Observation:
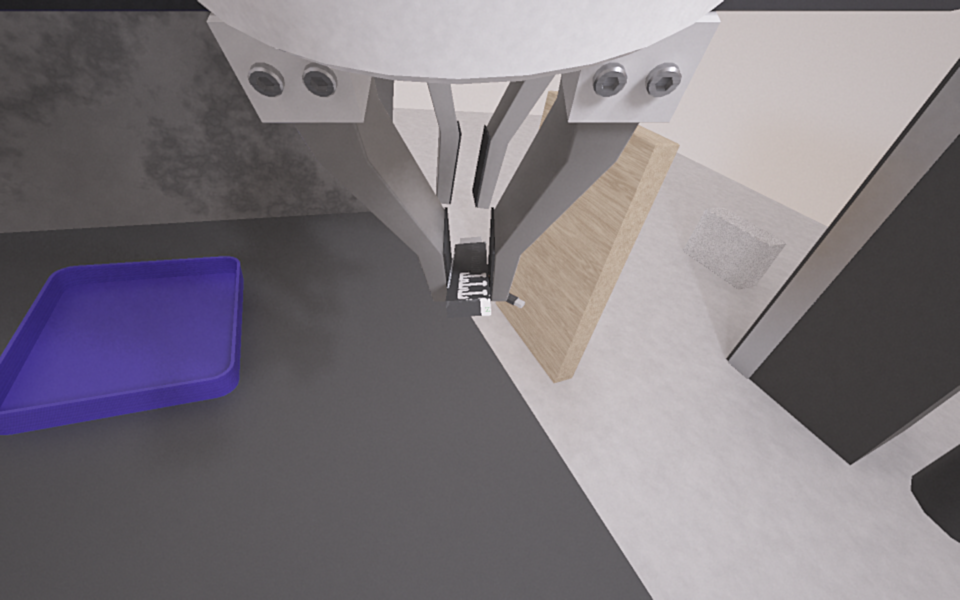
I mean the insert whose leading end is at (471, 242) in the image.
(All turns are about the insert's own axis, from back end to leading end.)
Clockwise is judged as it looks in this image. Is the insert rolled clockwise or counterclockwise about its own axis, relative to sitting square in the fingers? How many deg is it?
5° counterclockwise
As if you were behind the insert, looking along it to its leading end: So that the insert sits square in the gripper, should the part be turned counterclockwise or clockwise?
Clockwise
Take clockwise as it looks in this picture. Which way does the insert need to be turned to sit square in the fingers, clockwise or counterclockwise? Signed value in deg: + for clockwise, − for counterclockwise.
+5
